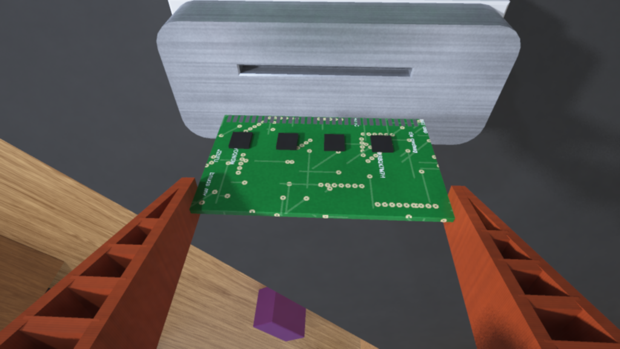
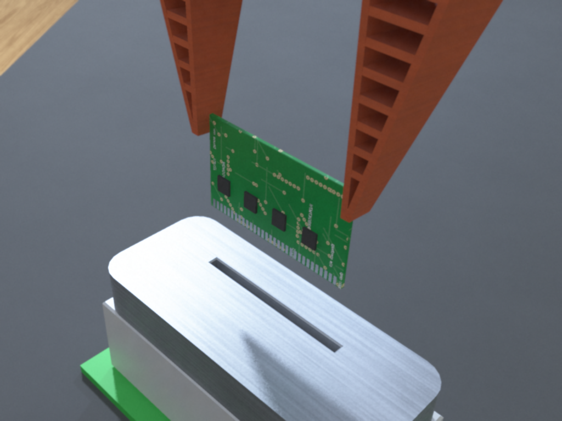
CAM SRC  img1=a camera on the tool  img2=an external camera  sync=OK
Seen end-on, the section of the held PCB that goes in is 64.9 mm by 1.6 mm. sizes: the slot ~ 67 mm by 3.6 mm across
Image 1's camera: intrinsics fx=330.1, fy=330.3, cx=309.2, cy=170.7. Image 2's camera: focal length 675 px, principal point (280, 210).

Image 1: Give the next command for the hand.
It's lined up and straight, so guide it straight in.

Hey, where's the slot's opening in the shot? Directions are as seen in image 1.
(324, 71)

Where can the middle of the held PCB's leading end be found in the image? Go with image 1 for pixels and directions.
(322, 118)

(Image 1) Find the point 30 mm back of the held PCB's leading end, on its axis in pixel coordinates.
(321, 187)

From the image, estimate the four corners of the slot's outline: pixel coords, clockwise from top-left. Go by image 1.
(238, 65), (412, 68), (410, 77), (240, 74)

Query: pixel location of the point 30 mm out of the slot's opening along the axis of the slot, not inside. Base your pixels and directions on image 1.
(323, 118)

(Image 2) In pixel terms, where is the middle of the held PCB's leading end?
(272, 243)

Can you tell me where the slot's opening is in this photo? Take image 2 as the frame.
(271, 301)

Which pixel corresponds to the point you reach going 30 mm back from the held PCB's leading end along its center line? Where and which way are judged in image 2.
(276, 173)

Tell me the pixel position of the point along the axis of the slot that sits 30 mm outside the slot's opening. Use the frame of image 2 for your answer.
(274, 241)

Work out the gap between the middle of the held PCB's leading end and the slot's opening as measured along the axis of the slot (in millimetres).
29 mm

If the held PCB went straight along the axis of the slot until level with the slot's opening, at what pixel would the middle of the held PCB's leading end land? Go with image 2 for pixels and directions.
(269, 302)

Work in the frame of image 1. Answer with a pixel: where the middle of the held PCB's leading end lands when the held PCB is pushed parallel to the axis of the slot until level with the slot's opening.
(324, 73)
